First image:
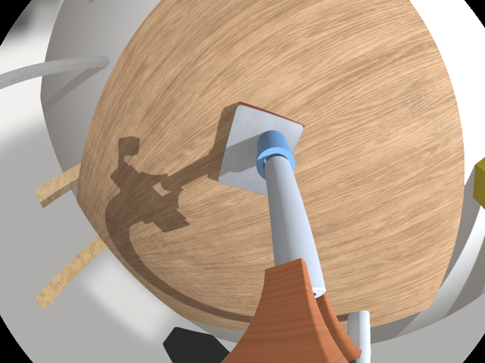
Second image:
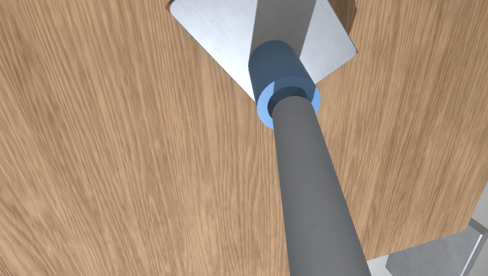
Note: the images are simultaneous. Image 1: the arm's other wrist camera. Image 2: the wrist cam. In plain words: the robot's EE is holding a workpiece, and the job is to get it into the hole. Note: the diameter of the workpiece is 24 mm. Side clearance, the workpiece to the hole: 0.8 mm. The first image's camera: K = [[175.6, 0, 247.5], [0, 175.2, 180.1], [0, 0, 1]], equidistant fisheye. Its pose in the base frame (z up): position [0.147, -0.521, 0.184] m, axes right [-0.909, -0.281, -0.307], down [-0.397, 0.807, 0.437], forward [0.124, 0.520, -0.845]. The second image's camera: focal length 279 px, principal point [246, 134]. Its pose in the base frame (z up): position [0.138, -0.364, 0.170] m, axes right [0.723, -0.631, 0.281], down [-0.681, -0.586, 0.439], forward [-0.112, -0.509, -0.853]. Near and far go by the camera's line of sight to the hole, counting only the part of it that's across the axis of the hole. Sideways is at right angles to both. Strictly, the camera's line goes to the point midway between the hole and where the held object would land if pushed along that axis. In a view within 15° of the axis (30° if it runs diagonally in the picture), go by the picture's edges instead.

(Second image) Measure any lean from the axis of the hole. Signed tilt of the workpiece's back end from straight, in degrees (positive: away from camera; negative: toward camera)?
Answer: -3°

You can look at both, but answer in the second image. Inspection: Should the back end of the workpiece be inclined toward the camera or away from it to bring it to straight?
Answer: The back end should be inclined 3° away from the camera.

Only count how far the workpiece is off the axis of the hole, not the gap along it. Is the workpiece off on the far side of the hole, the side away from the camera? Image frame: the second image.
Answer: Yes

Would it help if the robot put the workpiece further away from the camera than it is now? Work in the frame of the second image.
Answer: No
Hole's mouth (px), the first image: [275, 165]
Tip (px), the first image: [277, 167]
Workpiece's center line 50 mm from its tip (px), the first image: [286, 205]
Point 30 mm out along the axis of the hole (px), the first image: [278, 182]
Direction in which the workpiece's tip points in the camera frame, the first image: [0.01, -0.60, 0.80]
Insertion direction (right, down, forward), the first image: [0.06, -0.53, 0.85]
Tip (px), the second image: [293, 114]
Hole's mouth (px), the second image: [288, 105]
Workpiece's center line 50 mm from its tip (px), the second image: [307, 177]
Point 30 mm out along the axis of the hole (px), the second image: [300, 136]
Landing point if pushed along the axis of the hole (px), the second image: [290, 107]
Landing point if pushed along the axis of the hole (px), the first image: [276, 163]
